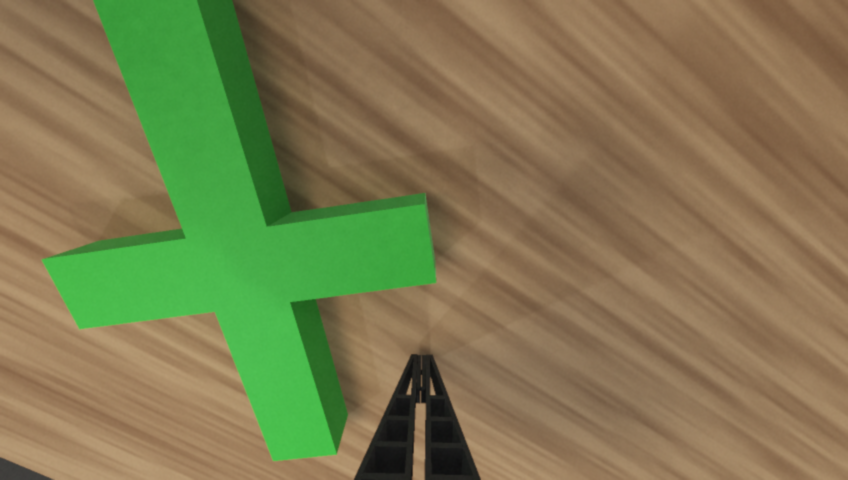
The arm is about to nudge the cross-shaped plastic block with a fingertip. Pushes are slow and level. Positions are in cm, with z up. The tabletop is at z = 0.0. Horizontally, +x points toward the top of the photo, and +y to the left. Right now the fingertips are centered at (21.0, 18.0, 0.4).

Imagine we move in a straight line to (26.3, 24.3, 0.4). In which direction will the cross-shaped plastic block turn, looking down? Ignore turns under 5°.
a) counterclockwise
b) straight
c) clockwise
b
